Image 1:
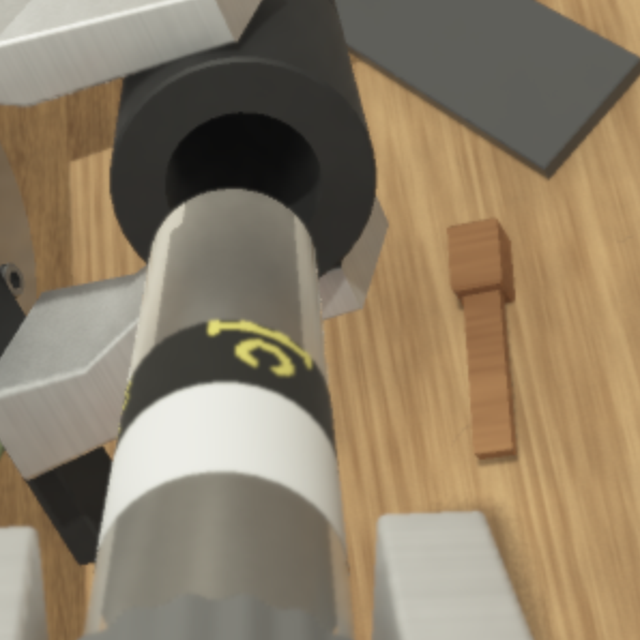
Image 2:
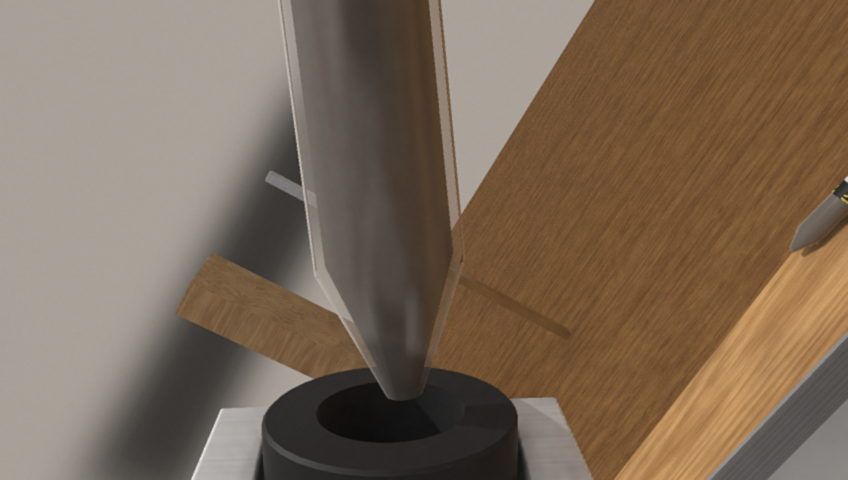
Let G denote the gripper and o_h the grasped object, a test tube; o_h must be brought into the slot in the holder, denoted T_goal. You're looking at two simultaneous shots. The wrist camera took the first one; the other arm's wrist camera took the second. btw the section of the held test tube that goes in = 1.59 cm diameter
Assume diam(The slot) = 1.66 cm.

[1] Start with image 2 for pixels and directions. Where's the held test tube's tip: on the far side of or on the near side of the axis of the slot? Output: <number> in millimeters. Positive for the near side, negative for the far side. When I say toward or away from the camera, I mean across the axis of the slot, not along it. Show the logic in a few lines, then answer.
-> Image 2: tip at (404, 393), slot at (390, 408)
Image 1: tip at (234, 214), slot at (243, 185)
Let g be the gap along the axis, d the offset away from image 2's camera, and s the offset to the right in image 2
s ≈ 1.6 mm
In image 2 it looks 1.6 mm out along the axis: 0.92 g + 0.4 d = 1.6
In image 1 it looks -1.1 mm across the axis (right is positive): 0.94 d + 0.35 s = -1.1
Solving: g = 2.5 mm, d = -1.8 mm
So: 1.8
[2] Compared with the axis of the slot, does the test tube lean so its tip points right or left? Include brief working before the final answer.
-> Tip at (404, 393)
30 mm back along its center line: (372, 113)
If it were straight, that would be at (399, 112)
The difference has a component of 26.9 px left
At about 9.88 px/mm, that's 26.9 / 9.88 = 2.7 mm
Its rear end leans asin(2.7 / 30) = 5° that way, so its tip points right
So: Right
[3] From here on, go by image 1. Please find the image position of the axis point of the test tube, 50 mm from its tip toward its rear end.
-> (226, 461)
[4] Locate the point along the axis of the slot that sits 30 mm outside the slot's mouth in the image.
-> (251, 330)
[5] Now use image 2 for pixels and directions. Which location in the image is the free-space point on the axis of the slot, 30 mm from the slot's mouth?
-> (385, 137)
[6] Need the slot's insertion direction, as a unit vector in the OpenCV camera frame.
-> [0.01, 0.99, 0.17]
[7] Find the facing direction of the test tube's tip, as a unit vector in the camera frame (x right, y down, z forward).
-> [0.10, 0.98, 0.16]
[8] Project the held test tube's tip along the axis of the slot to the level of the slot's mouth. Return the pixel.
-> (405, 414)
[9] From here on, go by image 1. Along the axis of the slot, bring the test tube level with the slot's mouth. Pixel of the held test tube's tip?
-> (234, 203)
